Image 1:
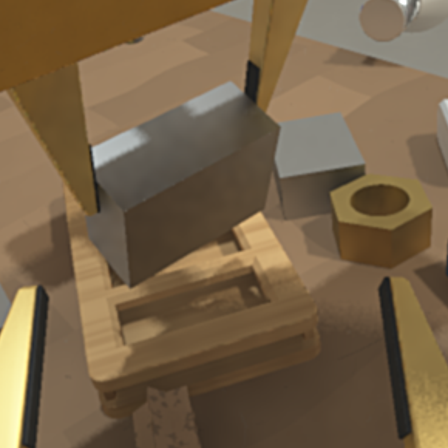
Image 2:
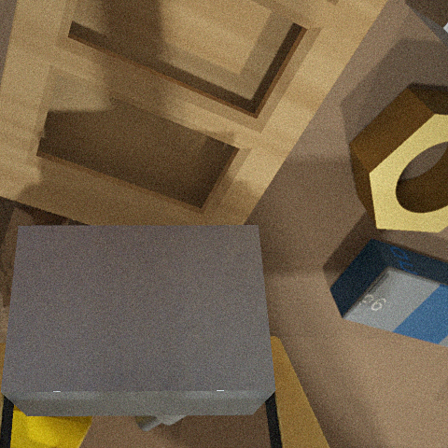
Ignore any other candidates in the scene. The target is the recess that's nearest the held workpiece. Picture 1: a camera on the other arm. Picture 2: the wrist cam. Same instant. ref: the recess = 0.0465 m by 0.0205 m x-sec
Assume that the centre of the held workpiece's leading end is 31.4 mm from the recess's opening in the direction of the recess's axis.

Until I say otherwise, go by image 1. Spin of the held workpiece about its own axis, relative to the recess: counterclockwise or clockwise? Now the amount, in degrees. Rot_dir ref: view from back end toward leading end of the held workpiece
22.7 deg counterclockwise
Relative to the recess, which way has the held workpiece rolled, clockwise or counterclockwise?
counterclockwise
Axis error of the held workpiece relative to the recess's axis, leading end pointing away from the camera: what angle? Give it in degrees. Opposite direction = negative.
+20.8
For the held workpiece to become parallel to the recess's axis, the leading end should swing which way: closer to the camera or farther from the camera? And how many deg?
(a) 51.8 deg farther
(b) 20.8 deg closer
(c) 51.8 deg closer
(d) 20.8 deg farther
b
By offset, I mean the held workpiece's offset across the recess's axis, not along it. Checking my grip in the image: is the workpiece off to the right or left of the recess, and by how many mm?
Right, 2.1 mm
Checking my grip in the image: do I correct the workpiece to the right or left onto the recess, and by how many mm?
Left, 2.1 mm
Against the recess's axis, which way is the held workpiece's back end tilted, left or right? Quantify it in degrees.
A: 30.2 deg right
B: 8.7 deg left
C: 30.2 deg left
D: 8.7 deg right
D
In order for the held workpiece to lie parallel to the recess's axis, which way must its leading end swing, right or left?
right
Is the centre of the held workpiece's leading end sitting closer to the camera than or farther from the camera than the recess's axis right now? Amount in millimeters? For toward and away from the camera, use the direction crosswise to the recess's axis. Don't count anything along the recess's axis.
5.1 mm closer
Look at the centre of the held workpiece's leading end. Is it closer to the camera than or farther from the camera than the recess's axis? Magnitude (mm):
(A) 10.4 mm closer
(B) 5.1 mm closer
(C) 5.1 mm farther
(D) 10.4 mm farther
B
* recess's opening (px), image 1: (190,298)
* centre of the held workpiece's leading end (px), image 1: (179,223)
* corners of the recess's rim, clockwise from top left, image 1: (113,299), (251,260), (270,297), (122,341)
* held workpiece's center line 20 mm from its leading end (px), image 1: (180,175)
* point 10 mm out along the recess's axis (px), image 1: (184,274)
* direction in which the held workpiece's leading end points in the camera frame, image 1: [-0.08, 0.55, 0.83]
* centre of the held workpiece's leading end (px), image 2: (139,251)
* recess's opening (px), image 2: (138,156)
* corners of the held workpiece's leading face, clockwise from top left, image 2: (18,225), (258,225), (239,273), (39,274)
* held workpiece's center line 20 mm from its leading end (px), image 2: (139,341)
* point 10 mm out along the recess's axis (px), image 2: (138,176)
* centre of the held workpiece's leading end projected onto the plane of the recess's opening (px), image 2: (136,176)
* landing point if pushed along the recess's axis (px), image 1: (199,307)
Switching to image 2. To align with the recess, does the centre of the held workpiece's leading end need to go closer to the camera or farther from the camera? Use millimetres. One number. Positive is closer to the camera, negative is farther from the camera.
+5.5
